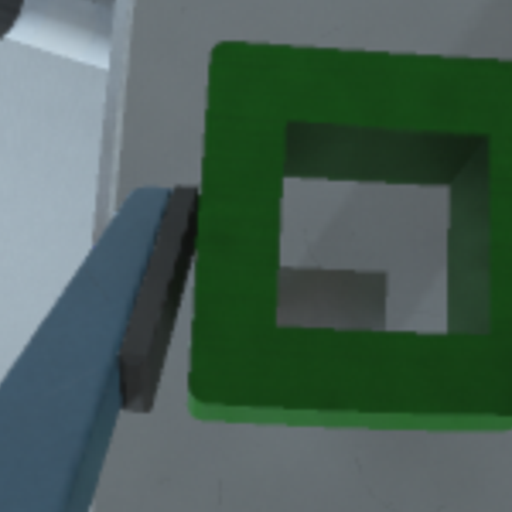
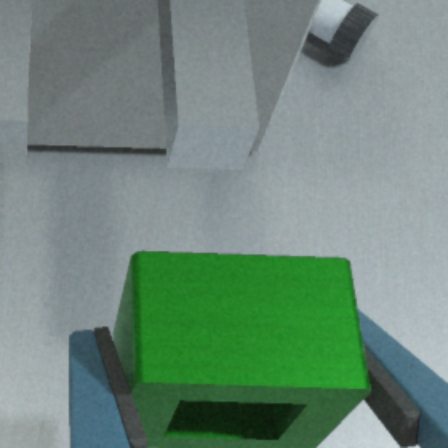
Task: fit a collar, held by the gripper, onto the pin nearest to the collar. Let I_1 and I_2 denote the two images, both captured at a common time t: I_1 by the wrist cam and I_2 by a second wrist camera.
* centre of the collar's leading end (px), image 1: [357, 269]
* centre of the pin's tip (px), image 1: [328, 324]
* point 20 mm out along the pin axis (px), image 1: [352, 290]
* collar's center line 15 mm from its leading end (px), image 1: [384, 230]
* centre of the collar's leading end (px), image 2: [221, 298]
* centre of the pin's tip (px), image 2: [211, 148]
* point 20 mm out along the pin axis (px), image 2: [223, 276]
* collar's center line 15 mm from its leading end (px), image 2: [230, 411]
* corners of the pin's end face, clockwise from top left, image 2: [178, 124], [259, 127], [242, 169], [167, 167]
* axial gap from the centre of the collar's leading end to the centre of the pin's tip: 0.0224 m
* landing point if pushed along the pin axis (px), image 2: [209, 153]
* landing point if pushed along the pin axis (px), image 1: [330, 310]
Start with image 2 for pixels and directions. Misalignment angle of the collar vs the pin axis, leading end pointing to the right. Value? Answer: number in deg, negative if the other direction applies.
0
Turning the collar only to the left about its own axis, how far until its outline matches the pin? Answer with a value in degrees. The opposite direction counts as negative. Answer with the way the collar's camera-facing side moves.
0
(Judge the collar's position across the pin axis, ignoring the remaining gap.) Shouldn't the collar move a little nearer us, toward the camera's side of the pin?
Yes
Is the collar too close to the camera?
No.
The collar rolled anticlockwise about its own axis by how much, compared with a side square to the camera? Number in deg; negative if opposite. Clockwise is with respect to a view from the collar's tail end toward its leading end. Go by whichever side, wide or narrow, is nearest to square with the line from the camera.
-12
